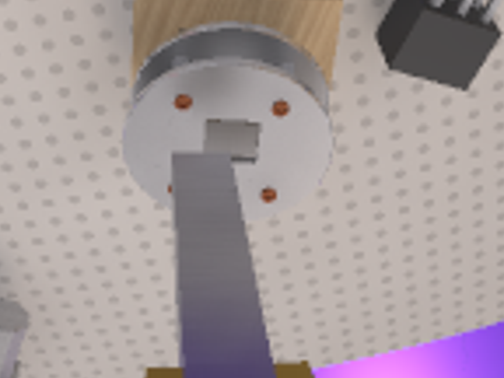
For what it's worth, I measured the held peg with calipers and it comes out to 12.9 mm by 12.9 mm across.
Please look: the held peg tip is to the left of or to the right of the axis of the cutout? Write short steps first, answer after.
Tip at x=200, y=176, cutout at x=231, y=141
Gap along the axis ≈ 17.9 mm
Pushed straight in, it lands at x=204, y=129
Its miss has a component of 27.3 px to the left
Scale that way ≈ 4.15 px/mm
Offset = 27.3 / 4.15 = 6.6 mm
Answer: left

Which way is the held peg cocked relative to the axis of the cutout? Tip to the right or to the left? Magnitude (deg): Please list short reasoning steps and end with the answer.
Tip at x=200, y=176
50 mm back along its center line: x=215, y=299
If it were straight, that would be at x=181, y=345
The difference has a component of 28.9 px to the right
At about 5.69 px/mm, that's 28.9 / 5.69 = 5.1 mm
Its rear end leans asin(5.1 / 50) = 6° that way, so its tip points to the left
Answer: left, 6°

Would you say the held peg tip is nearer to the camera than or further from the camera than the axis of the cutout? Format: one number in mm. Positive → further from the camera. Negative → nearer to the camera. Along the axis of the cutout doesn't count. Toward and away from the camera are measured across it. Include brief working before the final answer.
Tip at x=200, y=176, cutout at x=231, y=141
Gap along the axis ≈ 17.9 mm
Pushed straight in, it lands at x=204, y=129
Its miss has a component of 11.3 px nearer to the camera
Scale that way ≈ 3.17 px/mm
Offset = 11.3 / 3.17 = 3.6 mm
Answer: -3.6

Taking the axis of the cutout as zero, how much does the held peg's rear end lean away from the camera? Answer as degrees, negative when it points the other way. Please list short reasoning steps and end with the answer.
If it were straight, the held peg would be seen about 41° from end-on
It's seen about 27° from end-on
Its rear end leans 41 - 27 = 14° nearer to the camera, so its tip points further from the camera
Answer: -14

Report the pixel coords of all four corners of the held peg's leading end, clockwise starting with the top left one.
x=174, y=154, x=226, y=153, x=225, y=197, x=173, y=198

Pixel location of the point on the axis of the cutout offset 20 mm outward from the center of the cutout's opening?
x=228, y=195
